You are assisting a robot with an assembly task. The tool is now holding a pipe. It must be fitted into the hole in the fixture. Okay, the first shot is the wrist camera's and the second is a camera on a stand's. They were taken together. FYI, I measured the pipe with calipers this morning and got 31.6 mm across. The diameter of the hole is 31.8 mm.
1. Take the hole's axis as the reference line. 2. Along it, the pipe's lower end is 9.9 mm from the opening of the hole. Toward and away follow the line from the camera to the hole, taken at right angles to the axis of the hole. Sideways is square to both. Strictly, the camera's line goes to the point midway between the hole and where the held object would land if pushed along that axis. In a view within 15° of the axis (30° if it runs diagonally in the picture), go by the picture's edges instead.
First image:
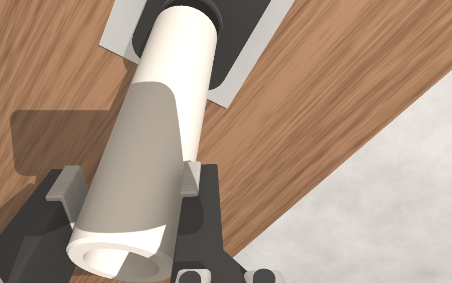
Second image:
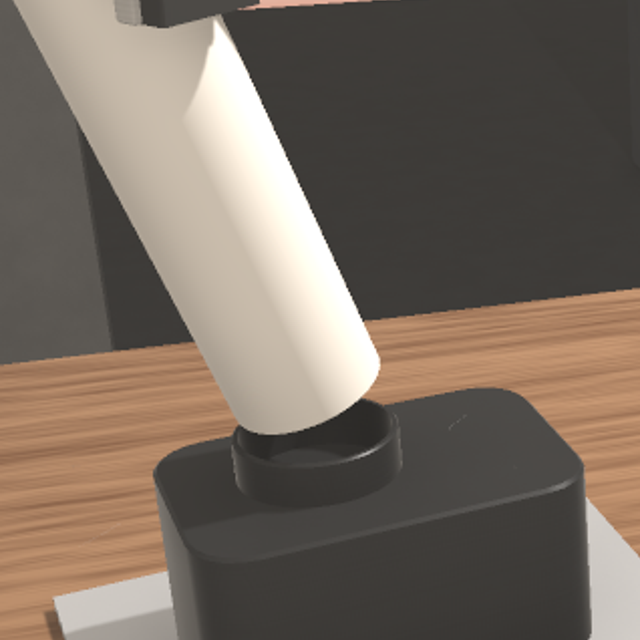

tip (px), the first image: (185, 35)
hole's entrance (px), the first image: (189, 30)
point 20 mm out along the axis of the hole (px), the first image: (185, 41)
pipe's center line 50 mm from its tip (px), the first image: (165, 105)
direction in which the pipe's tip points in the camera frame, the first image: [0.08, -0.76, 0.64]
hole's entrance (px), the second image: (315, 429)
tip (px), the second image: (307, 385)
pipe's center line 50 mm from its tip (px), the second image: (208, 186)
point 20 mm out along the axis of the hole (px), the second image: (305, 342)
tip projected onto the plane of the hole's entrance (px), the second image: (312, 427)
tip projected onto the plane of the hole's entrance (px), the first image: (187, 30)
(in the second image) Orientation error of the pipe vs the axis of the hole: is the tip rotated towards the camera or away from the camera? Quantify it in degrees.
away, 8°
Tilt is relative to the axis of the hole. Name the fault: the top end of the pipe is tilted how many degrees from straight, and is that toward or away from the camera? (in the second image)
8 degrees toward the camera
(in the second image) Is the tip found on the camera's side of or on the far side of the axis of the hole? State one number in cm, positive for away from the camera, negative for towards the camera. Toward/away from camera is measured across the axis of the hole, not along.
0.1
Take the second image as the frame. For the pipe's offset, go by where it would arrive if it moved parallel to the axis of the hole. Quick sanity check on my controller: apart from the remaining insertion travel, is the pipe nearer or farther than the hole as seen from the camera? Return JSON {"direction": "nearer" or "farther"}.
{"direction": "farther"}
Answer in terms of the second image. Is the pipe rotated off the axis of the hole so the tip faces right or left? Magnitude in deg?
right, 16°
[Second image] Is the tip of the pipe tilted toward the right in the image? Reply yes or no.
yes
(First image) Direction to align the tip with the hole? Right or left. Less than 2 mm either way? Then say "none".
none
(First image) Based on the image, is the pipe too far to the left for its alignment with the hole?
Yes
